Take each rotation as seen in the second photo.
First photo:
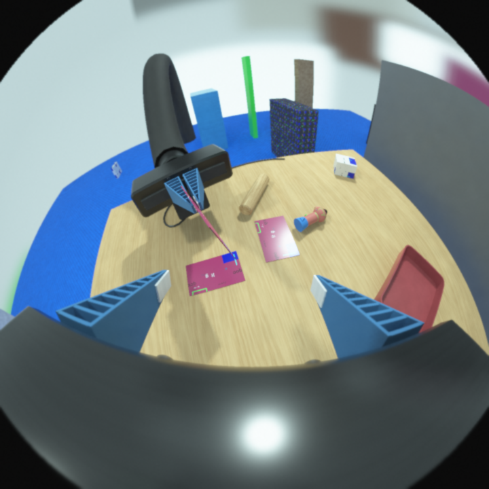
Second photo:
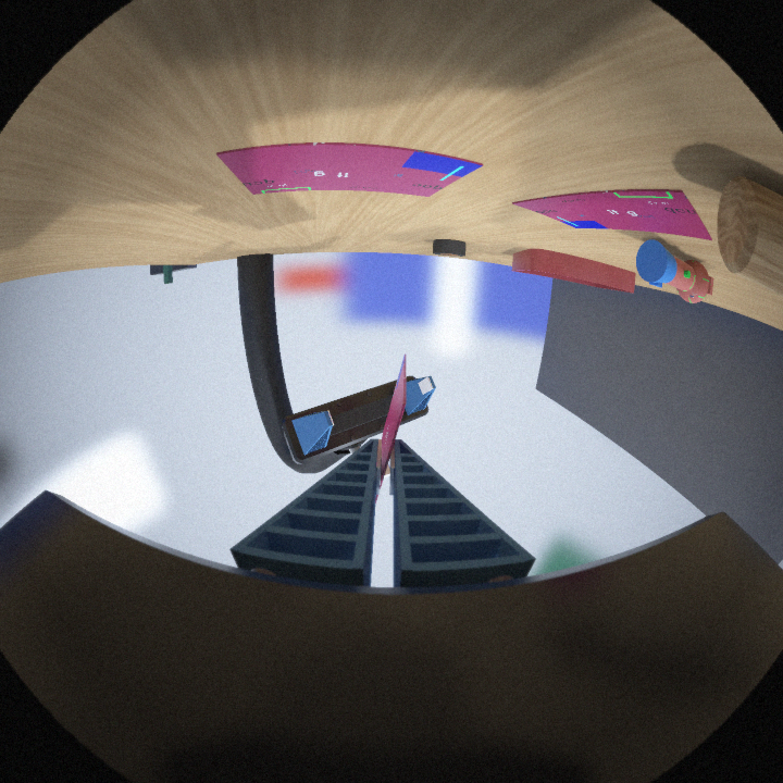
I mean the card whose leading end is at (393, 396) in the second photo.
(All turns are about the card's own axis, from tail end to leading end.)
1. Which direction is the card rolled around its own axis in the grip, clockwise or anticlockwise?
clockwise
